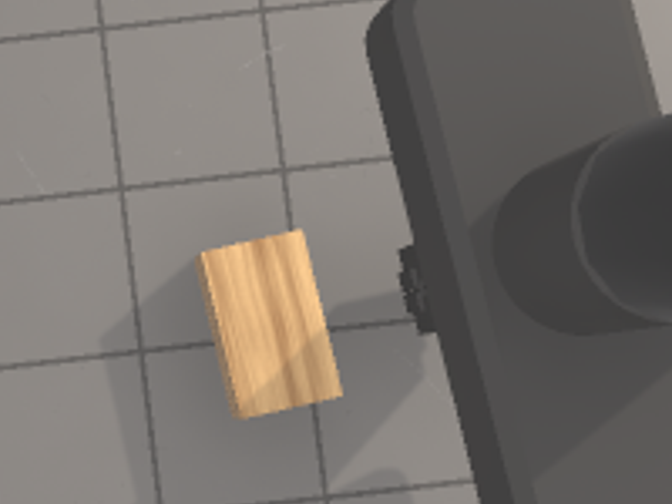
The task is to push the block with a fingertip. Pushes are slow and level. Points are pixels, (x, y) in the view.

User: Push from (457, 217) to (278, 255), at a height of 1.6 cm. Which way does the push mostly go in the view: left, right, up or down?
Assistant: left

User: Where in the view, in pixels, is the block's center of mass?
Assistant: (266, 325)

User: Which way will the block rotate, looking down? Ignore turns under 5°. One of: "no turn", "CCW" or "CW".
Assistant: CCW
